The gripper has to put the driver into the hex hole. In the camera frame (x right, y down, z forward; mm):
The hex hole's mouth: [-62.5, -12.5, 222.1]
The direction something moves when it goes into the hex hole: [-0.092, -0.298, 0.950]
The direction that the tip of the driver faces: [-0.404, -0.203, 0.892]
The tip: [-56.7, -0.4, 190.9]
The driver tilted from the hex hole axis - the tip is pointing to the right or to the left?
Left
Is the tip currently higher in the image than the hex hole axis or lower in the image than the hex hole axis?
Lower
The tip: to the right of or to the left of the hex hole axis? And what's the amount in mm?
Right, 2.7 mm
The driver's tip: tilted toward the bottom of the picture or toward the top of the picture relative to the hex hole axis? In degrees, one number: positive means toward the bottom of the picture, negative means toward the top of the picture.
4
